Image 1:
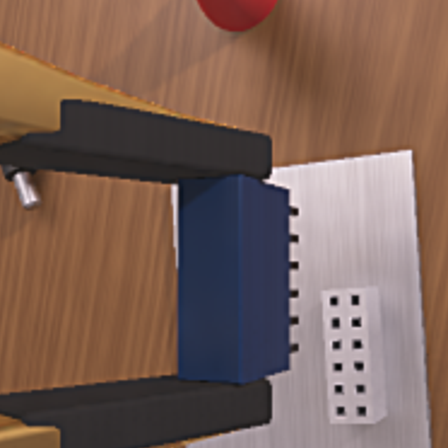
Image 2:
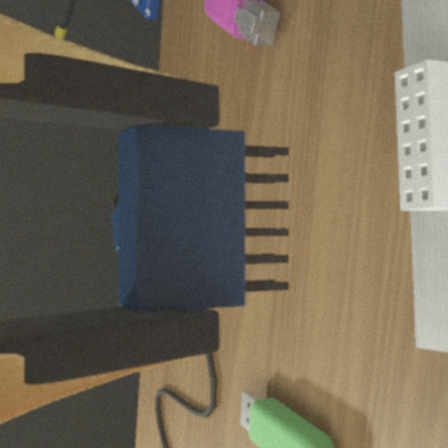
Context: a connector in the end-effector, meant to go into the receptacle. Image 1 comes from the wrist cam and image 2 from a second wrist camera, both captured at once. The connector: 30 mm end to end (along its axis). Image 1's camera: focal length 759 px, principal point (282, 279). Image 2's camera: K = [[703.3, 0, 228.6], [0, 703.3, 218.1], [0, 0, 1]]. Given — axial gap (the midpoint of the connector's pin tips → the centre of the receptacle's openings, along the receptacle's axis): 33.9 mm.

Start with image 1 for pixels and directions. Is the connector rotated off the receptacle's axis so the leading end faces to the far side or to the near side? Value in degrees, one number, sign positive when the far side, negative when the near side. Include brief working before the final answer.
Leading end at (283, 279)
30 mm back along its center line: (209, 279)
If it were straight, that would be at (208, 279)
The difference has a component of 1.2 px to the near side
At about 5.77 px/mm, that's 1.2 / 5.77 = 0.2 mm
Its rear end leans asin(0.2 / 30) = 0° that way
=> 0

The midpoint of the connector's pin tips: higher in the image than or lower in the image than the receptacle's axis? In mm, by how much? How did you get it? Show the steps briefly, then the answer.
Leading end at (283, 279), receptacle at (347, 356)
Gap along the axis ≈ 33.9 mm
Pushed straight in, it lands at (339, 279)
Its miss has a component of 77.2 px toward the top of the picture
Scale that way ≈ 4.35 px/mm
Offset = 77.2 / 4.35 = 17.7 mm
=> Higher, 17.7 mm

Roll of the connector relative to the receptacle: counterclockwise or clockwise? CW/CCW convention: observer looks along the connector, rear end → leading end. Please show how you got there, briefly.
Across its leading end, its midline runs from (283, 350) to (283, 208)
Matched to the receptacle, that would run from (287, 350) to (278, 208)
So it's rolled about 4° clockwise
=> Clockwise

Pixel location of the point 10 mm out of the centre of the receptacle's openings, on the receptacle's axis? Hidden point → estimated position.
(333, 360)

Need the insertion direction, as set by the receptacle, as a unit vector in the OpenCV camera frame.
[0.39, 0.00, 0.92]

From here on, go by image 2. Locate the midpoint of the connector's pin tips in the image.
(280, 218)

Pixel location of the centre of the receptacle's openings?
(413, 136)

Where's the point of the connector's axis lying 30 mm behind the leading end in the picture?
(129, 218)

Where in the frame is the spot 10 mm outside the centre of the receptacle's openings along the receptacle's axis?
(375, 134)

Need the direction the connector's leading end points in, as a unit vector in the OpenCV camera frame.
[0.91, 0.00, 0.42]

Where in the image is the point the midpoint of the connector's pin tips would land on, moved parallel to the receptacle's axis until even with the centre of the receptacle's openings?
(419, 218)
